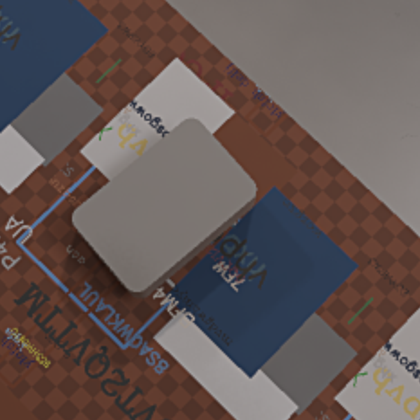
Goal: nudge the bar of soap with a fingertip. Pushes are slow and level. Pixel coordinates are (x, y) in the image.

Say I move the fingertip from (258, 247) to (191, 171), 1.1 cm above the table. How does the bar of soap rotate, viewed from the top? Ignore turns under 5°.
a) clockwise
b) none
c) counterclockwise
c
